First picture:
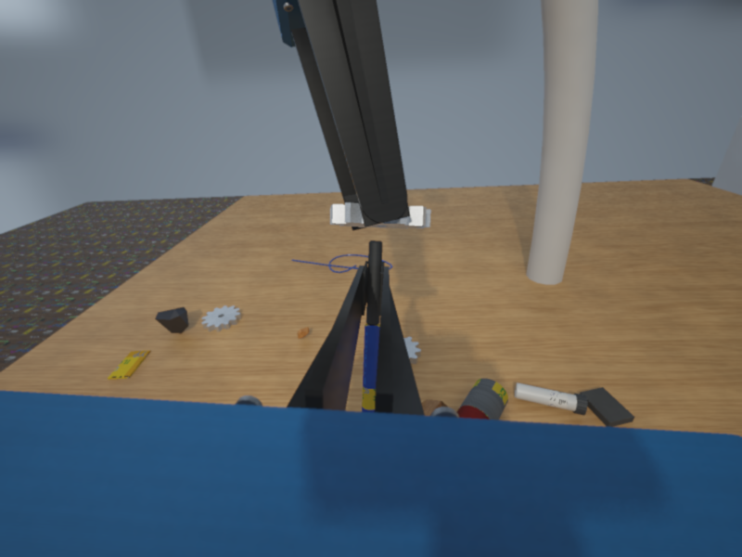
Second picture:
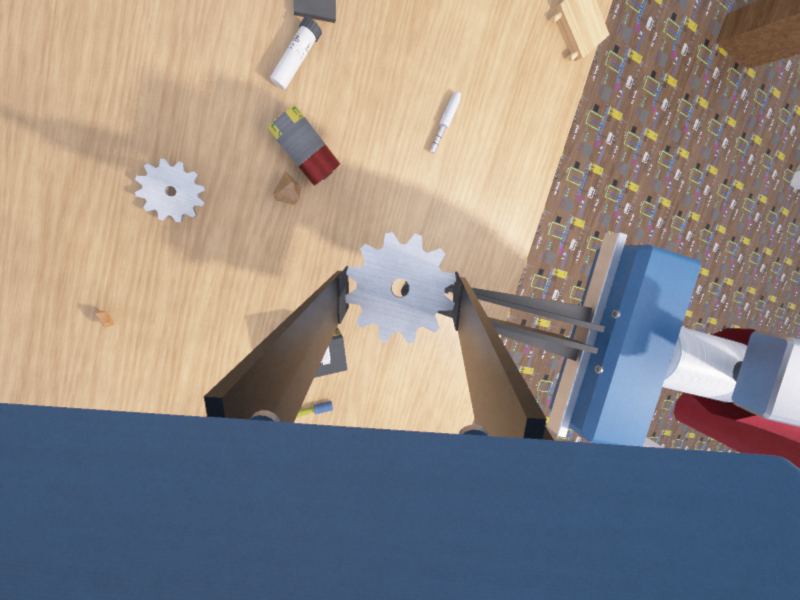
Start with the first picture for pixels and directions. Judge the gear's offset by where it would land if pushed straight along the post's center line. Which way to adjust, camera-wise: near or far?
Near.

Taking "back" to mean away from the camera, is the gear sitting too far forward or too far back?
too far back

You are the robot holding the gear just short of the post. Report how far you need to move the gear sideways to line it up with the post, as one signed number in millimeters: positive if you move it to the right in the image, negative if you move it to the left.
-1.6 mm

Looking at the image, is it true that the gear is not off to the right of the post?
No

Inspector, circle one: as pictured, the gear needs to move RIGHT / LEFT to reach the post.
Left
